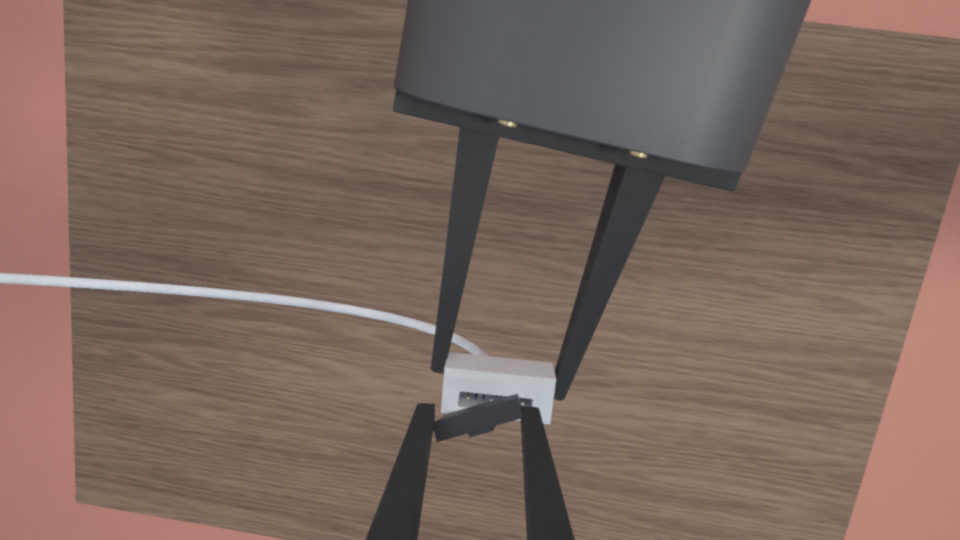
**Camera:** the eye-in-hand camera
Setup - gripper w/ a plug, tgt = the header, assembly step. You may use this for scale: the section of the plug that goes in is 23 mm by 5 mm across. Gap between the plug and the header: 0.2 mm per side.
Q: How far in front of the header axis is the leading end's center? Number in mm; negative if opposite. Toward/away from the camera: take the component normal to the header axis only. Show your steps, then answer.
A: Leading end at (483, 411), header at (495, 402)
Gap along the axis ≈ 8.8 mm
Pushed straight in, it lands at (484, 399)
Its miss has a component of 2.9 px toward the viewer
Scale that way ≈ 2.94 px/mm
Offset = 2.9 / 2.94 = 1.0 mm
So: 1.0
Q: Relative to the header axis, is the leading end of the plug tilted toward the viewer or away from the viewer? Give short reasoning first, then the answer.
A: Leading end at (483, 411)
10 mm back along its center line: (480, 416)
If it were straight, that would be at (482, 427)
The difference has a component of 10.3 px toward the viewer
At about 3.23 px/mm, that's 10.3 / 3.23 = 3.2 mm
Its tail end leans asin(3.2 / 10) = 19° that way, so its leading end points away from the viewer
So: away
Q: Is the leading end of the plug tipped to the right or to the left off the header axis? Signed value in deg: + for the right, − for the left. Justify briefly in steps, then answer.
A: Leading end at (483, 411)
10 mm back along its center line: (480, 416)
If it were straight, that would be at (482, 427)
The difference has a component of 2.9 px to the left
At about 3.52 px/mm, that's 2.9 / 3.52 = 0.8 mm
Its tail end leans asin(0.8 / 10) = 5° that way, so its leading end points to the right
So: 5
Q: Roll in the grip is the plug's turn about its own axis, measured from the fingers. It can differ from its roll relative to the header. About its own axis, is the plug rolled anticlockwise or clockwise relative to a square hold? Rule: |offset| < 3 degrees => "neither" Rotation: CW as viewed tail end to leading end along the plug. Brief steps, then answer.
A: Across its leading end, its midline runs from (481, 403) to (485, 419)
Square in the fingers, that would run from (483, 403) to (483, 420)
So it's rolled about 18° anticlockwise
So: anticlockwise
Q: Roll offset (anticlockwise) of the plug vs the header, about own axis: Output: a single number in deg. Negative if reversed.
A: 23
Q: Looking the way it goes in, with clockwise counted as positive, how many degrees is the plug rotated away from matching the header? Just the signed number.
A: -23
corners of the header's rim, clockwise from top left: (459, 391), (533, 398), (531, 414), (457, 406)
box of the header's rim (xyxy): [457, 391, 533, 414]
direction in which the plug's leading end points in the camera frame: [0.11, 0.11, 0.99]
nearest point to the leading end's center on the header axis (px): (494, 415)
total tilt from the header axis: 19 degrees
